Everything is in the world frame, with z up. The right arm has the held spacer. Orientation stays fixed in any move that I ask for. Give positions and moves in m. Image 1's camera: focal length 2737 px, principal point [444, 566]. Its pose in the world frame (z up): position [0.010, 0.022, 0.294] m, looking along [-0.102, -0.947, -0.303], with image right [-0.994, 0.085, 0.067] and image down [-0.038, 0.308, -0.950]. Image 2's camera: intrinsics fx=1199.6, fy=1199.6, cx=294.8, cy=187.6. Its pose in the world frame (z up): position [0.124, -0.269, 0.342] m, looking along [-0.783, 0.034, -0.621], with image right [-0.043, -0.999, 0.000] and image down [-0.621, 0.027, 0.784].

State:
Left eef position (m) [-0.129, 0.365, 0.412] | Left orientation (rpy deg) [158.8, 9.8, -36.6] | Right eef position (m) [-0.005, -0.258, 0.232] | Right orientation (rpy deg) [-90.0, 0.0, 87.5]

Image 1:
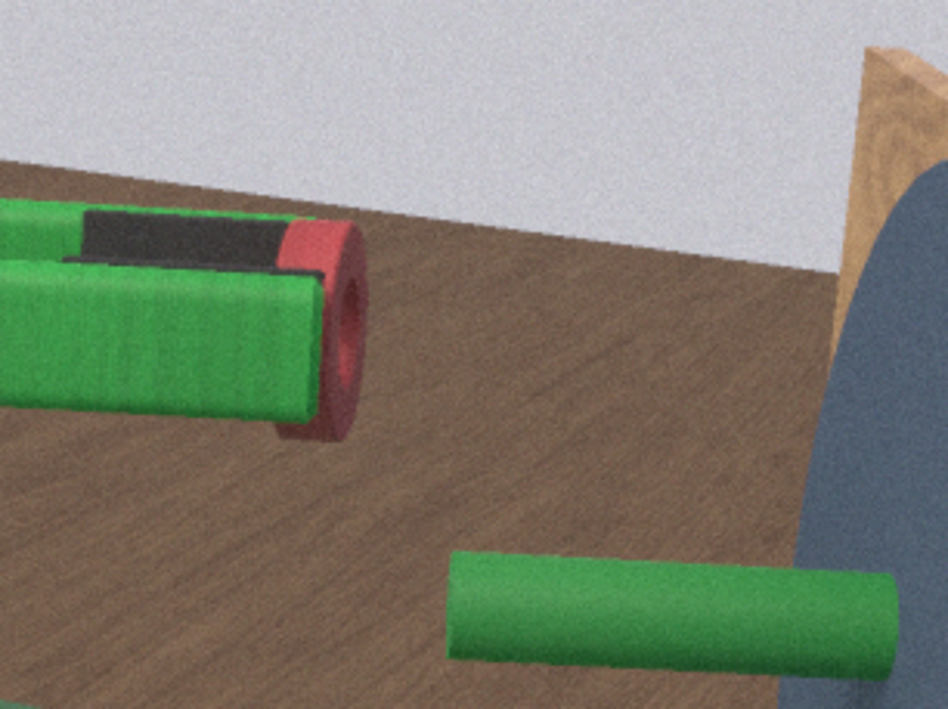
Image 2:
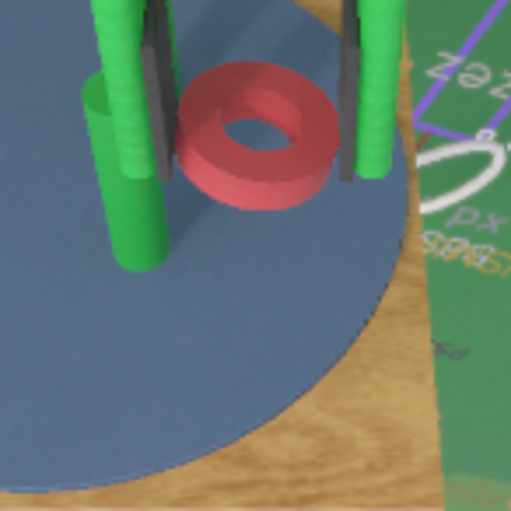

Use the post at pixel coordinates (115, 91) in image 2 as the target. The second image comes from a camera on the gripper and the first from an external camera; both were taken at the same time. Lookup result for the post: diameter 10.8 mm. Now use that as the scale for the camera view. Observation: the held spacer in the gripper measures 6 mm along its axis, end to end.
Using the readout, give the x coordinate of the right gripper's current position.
-0.005 m
